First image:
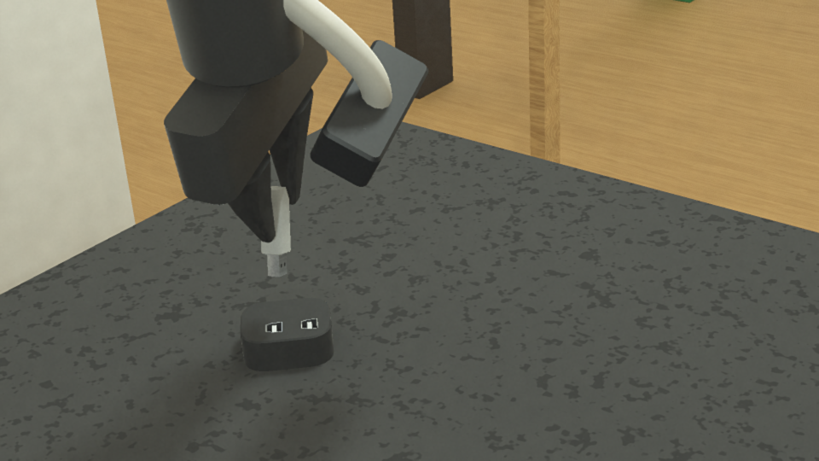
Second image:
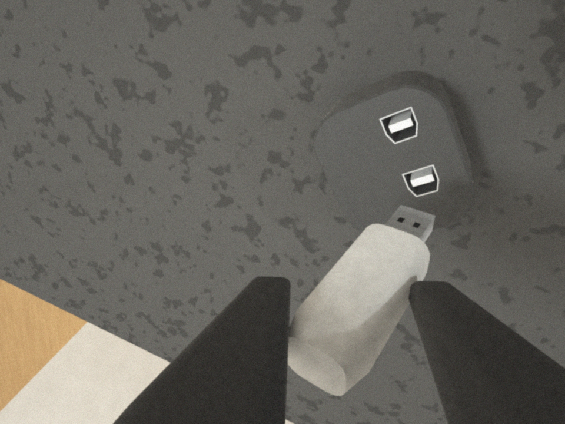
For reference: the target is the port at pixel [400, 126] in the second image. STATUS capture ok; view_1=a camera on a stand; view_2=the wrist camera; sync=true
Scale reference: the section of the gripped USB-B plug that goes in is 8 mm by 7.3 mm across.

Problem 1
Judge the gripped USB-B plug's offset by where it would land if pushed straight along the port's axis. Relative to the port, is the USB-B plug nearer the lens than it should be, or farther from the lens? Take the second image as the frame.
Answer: Farther
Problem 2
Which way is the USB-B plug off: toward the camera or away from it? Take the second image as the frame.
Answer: Away from the camera, 11 mm.
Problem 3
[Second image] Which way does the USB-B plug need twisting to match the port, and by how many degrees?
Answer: Counterclockwise, 28°
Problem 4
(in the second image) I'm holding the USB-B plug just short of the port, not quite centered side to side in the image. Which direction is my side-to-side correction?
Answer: Leftward.
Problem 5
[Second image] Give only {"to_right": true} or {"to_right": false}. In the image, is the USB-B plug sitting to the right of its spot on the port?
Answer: {"to_right": true}
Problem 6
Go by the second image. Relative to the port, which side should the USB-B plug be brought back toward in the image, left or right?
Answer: Left
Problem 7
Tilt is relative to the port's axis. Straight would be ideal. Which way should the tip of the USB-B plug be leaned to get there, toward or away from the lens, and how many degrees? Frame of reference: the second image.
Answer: Away from the lens, 5°
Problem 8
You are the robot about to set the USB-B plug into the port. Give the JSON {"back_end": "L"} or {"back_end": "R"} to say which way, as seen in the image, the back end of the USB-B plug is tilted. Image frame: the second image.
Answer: {"back_end": "L"}
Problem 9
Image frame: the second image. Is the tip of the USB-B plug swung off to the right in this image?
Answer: Yes.
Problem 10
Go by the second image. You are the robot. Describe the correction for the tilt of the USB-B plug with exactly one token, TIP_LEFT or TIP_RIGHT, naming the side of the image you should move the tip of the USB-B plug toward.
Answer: TIP_LEFT
